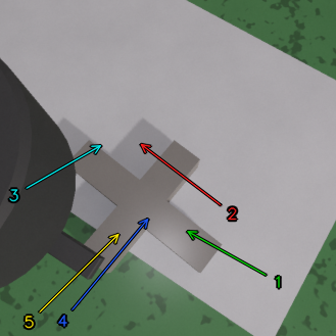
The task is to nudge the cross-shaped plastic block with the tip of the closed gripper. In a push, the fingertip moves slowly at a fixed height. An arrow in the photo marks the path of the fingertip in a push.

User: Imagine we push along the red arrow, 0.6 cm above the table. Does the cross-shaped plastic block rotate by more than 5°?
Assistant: Yes

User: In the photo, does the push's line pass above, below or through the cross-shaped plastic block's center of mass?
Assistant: Above it

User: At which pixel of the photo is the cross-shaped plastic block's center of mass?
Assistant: [143, 205]

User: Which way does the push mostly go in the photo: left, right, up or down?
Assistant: left
